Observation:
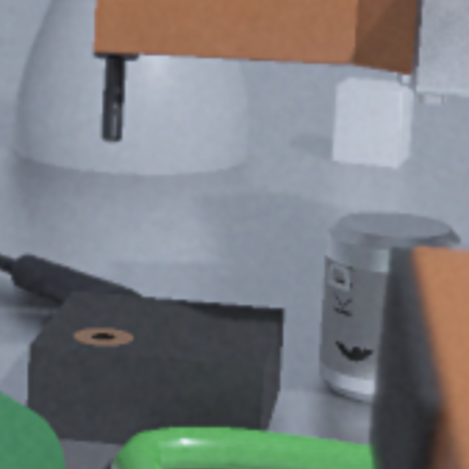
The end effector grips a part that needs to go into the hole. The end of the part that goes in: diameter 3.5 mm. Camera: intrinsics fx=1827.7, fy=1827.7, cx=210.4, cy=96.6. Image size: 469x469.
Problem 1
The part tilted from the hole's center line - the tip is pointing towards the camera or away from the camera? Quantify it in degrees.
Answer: Can't tell exactly from this view: somewhere between 32° towards and 4° towards. I'd look again from closer, or from another side.

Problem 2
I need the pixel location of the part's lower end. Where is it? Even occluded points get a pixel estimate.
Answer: (111,141)

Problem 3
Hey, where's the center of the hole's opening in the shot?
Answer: (103,337)

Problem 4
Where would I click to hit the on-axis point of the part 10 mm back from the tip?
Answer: (114,80)

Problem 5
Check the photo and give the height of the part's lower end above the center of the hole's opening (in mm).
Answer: 33.0 mm

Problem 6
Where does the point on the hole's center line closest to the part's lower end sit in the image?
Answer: (111,140)

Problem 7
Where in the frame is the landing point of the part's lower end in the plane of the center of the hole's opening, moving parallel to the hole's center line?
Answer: (102,338)

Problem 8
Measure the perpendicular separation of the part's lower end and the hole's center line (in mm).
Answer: 0.6 mm
